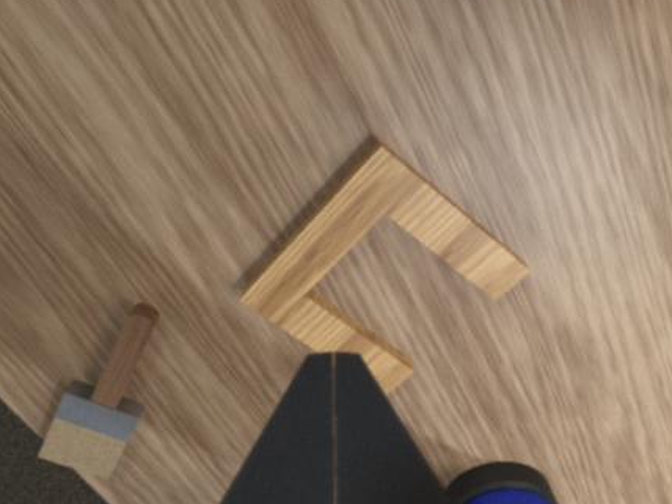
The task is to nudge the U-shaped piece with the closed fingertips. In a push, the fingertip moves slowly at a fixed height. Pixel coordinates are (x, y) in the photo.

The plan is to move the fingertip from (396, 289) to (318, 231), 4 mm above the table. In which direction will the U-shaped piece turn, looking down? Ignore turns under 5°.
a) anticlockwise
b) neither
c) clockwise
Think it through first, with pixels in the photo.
In the photo, it goes mostly left.
The center of mass is at (369, 271).
The push's line passes through the center of mass.
Pushing left, through the center of mass, slides it with almost no turn.
Answer: b
